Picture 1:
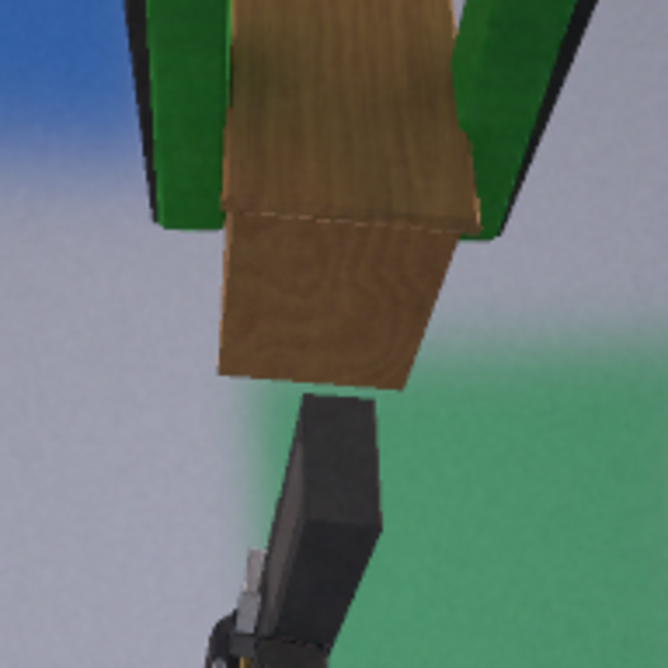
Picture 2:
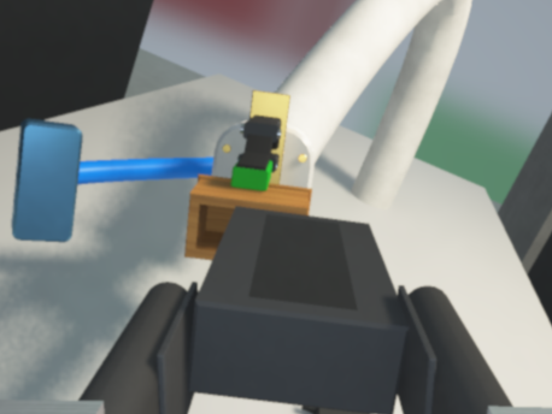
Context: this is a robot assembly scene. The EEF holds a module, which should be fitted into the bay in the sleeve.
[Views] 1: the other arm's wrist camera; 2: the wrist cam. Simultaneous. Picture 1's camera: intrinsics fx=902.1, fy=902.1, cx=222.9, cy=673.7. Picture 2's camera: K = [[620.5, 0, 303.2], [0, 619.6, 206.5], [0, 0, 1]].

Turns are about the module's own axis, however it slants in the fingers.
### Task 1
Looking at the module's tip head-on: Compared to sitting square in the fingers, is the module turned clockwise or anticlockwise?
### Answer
Anticlockwise

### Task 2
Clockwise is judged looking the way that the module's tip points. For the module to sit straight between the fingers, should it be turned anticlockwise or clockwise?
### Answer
Anticlockwise

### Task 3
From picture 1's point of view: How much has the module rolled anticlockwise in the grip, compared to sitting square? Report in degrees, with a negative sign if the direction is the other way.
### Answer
6.8
